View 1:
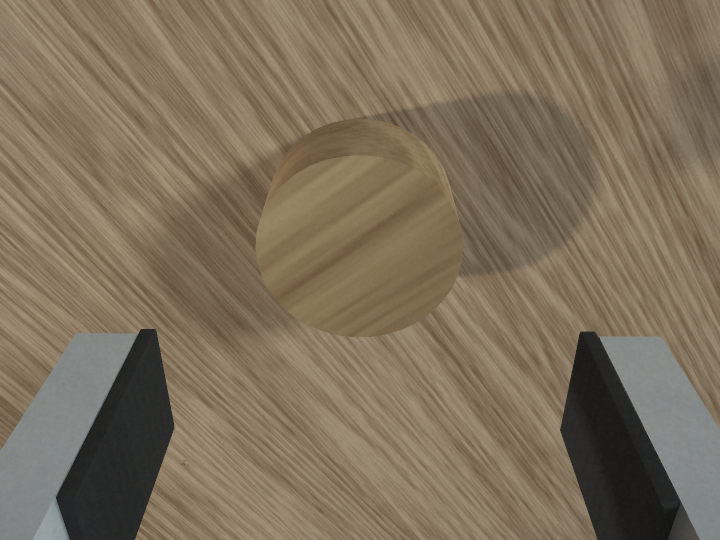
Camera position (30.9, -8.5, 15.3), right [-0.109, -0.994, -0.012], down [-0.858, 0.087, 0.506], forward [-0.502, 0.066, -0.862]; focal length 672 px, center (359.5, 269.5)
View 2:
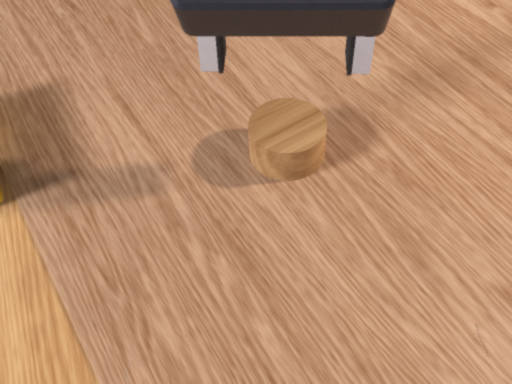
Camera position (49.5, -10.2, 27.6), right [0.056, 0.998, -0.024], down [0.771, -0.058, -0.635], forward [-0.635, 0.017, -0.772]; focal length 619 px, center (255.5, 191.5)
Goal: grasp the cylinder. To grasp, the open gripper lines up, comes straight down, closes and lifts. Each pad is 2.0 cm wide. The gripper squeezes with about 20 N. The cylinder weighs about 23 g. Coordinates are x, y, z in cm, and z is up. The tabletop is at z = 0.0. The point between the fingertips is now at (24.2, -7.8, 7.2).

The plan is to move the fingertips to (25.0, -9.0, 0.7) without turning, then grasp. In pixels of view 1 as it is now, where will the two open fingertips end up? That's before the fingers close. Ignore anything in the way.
(282, 164) and (551, 165)

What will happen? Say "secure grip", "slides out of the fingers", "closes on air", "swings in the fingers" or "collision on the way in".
collision on the way in
